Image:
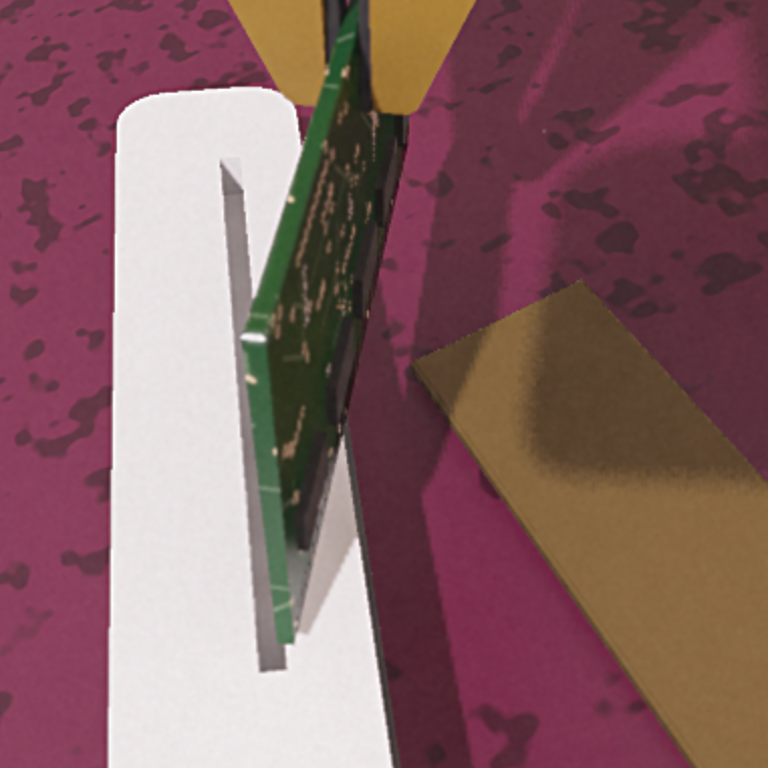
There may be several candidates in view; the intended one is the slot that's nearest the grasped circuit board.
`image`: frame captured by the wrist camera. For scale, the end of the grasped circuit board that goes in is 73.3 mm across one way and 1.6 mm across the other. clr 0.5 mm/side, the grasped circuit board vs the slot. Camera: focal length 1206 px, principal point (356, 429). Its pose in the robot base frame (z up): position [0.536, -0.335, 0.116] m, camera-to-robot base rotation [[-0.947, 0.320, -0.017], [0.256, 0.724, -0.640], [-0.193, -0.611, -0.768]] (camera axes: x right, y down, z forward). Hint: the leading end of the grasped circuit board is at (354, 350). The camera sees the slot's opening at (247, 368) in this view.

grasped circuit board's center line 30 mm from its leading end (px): (350, 116)
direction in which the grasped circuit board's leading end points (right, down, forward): [0.01, 0.65, 0.76]
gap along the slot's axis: 2 mm
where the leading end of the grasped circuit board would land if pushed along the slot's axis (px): (354, 364)
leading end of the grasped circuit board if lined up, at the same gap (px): (246, 354)
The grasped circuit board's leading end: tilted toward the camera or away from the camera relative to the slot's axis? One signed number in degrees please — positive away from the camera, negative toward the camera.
0
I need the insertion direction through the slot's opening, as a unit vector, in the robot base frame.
[0.18, -0.03, -0.98]
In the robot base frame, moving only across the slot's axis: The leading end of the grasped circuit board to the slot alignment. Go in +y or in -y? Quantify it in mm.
-y, 3 mm
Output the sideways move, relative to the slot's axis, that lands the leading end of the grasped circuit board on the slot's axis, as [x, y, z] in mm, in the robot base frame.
[11.2, -2.5, 2.2]
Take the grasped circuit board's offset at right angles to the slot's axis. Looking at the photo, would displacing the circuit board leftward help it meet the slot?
Yes
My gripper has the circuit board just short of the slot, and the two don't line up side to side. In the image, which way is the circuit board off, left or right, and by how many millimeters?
Right, 12 mm
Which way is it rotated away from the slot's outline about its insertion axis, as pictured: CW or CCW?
CW
